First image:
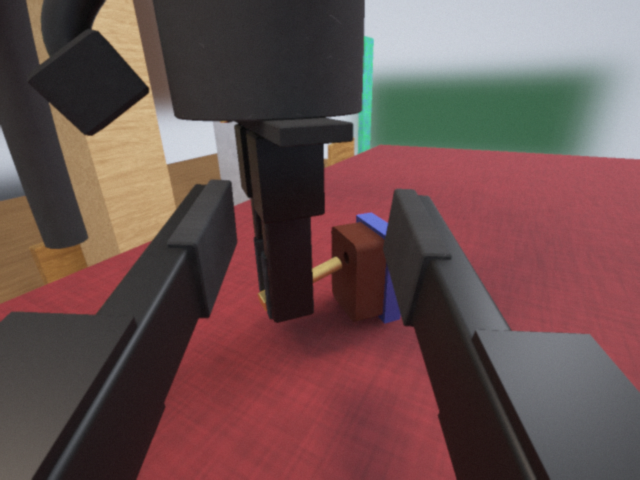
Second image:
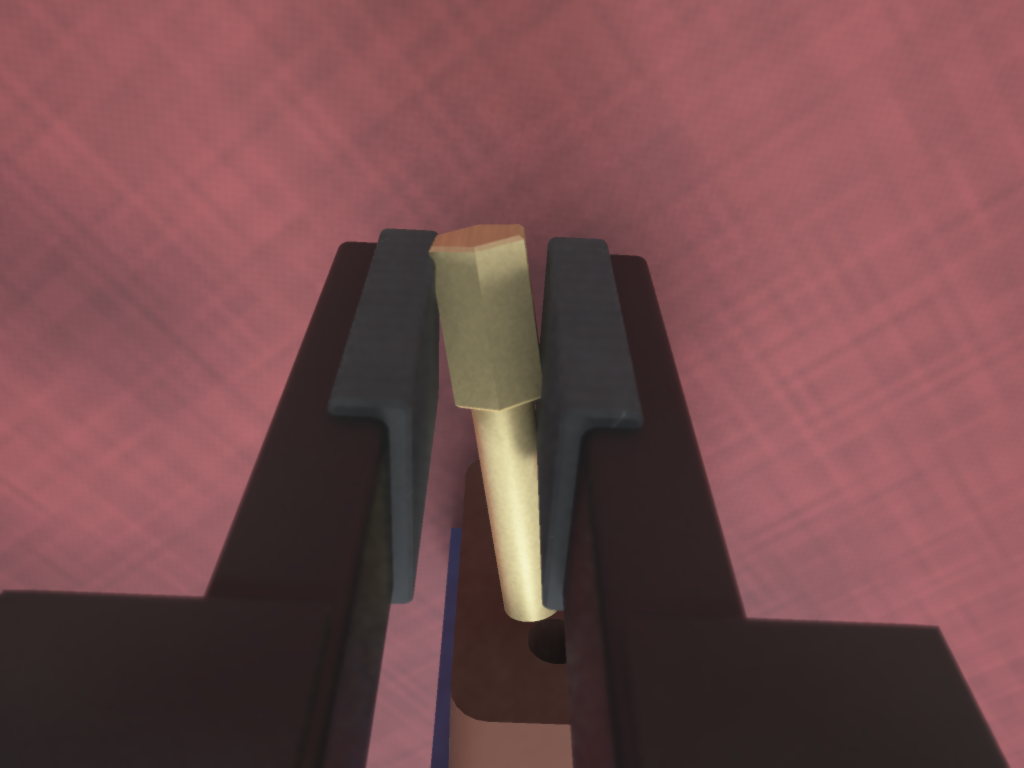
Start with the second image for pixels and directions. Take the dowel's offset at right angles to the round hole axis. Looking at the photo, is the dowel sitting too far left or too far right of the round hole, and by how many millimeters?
Too far left, 3.8 mm
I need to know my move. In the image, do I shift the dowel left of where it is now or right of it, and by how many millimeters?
Right of it, 3.8 mm
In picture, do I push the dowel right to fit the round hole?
Yes
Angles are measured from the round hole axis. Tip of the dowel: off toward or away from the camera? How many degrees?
Toward, 10°
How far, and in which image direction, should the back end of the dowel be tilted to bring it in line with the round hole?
12° to the right
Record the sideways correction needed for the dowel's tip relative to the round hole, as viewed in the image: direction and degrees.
Left, 12°
